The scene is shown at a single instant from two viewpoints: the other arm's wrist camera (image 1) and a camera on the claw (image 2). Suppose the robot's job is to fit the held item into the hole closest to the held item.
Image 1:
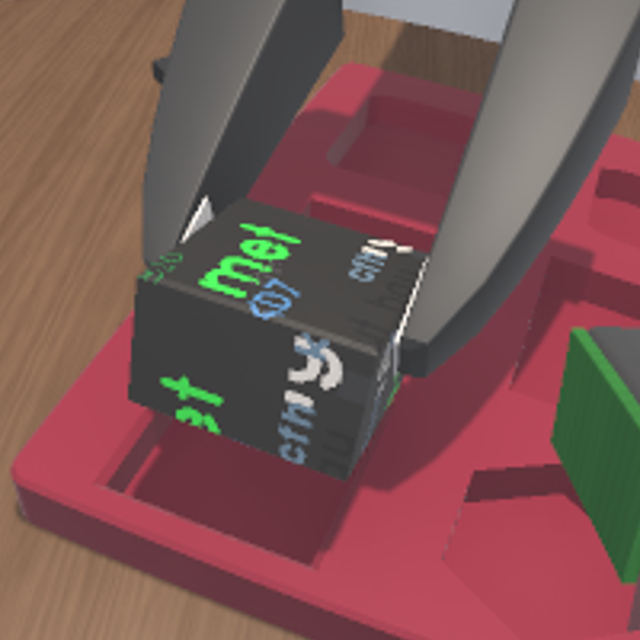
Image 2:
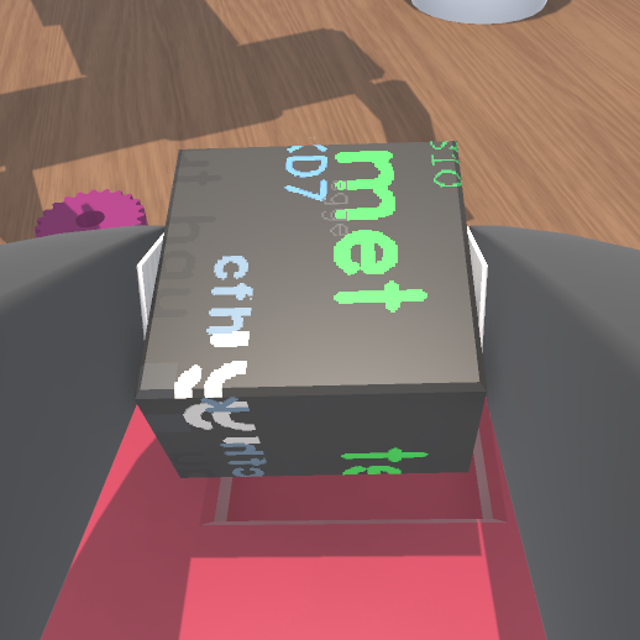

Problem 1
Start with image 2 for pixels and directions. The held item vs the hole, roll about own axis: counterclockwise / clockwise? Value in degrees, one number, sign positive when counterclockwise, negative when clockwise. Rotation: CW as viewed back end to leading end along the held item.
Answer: 0
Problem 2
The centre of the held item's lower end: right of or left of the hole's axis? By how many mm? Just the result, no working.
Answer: Left, 4.6 mm
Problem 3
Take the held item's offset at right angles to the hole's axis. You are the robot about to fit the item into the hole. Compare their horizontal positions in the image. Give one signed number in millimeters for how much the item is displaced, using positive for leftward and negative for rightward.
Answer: +4.6 mm
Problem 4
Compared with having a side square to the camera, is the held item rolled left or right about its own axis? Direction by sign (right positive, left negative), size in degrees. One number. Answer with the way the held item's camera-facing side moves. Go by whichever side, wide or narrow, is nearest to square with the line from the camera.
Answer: -7
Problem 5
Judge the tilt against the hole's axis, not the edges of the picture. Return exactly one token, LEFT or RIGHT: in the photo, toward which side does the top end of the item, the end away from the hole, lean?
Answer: LEFT
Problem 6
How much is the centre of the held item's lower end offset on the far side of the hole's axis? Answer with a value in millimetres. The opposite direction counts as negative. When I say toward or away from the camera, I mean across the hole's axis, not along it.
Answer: -2.4
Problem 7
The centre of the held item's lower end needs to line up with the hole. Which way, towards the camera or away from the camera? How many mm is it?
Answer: Away, 2.4 mm
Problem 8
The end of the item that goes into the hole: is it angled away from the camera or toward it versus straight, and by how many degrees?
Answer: Away from the camera, 14°
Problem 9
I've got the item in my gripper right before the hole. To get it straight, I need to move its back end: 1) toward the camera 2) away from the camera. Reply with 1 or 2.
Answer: 2
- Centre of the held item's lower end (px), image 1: (277, 385)
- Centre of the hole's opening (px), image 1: (251, 440)
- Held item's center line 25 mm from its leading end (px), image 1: (296, 282)
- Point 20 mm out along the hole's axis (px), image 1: (253, 378)
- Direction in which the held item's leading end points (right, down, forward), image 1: [-0.14, 0.80, 0.58]
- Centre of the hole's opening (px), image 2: (353, 404)
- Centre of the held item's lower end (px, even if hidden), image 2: (326, 353)
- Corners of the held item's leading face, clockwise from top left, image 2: (215, 257), (441, 251), (461, 469), (187, 474)
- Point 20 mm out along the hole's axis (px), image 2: (351, 332)
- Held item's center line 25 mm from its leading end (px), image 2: (315, 270)
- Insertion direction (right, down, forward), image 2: [0.02, 0.76, 0.65]
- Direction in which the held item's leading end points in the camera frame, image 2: [0.04, 0.58, 0.81]
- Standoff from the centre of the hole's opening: 17.5 mm
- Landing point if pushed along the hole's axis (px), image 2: (330, 415)
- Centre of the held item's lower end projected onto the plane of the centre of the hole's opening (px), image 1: (274, 438)
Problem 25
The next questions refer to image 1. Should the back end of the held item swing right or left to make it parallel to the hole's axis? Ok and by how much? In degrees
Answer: Left, 6°
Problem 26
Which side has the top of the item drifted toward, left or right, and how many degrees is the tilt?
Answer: Right, 6°
